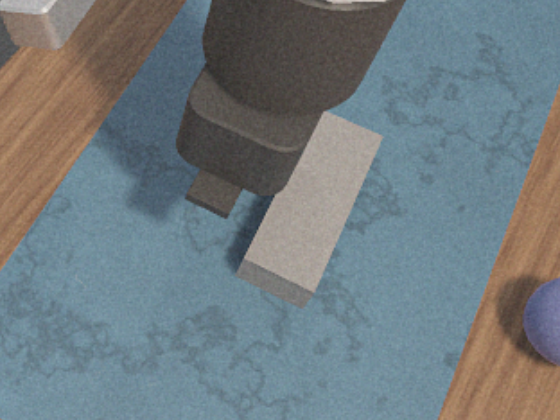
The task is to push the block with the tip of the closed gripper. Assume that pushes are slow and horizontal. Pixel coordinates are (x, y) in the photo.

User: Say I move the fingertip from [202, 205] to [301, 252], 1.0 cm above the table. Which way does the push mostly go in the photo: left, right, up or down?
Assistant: right

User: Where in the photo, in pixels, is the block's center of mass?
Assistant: [311, 204]

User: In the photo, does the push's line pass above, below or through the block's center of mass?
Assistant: Below it

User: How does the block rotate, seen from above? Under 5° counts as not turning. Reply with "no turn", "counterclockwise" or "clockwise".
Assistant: counterclockwise
